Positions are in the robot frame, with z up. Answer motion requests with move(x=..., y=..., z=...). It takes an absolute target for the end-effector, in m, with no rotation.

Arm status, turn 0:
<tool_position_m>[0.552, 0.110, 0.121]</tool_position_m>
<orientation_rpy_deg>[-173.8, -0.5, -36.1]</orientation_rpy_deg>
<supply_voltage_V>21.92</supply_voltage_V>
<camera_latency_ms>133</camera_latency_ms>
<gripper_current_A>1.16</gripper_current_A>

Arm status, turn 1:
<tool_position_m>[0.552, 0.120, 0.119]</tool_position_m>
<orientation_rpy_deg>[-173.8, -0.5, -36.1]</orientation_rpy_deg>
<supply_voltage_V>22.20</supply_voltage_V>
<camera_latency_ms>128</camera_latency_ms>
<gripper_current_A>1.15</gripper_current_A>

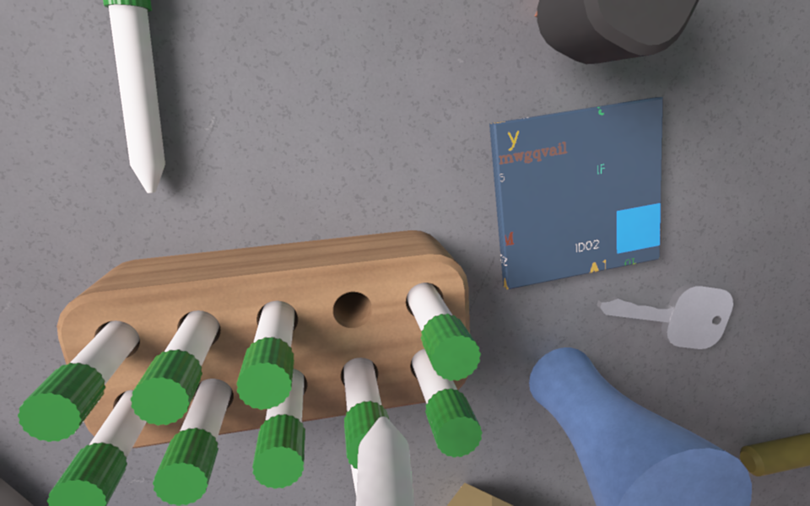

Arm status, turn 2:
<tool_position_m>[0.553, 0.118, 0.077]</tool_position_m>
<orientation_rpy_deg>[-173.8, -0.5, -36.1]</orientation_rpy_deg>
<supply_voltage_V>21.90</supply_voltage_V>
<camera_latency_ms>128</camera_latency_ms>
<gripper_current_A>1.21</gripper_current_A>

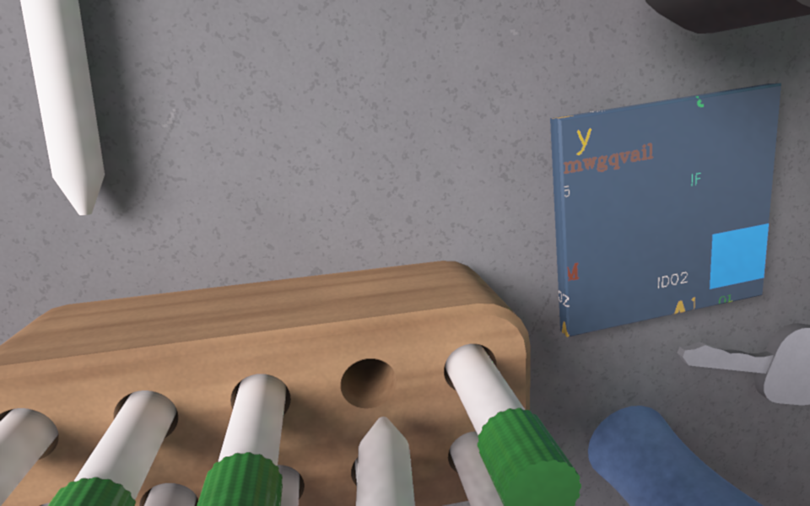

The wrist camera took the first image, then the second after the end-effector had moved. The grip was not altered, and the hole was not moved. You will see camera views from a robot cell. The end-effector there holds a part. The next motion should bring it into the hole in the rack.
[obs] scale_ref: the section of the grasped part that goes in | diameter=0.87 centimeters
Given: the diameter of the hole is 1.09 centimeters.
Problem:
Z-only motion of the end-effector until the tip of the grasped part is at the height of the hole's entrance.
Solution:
move(x=0.553, y=0.118, z=0.072)
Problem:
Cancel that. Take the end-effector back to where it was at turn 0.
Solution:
move(x=0.552, y=0.110, z=0.121)
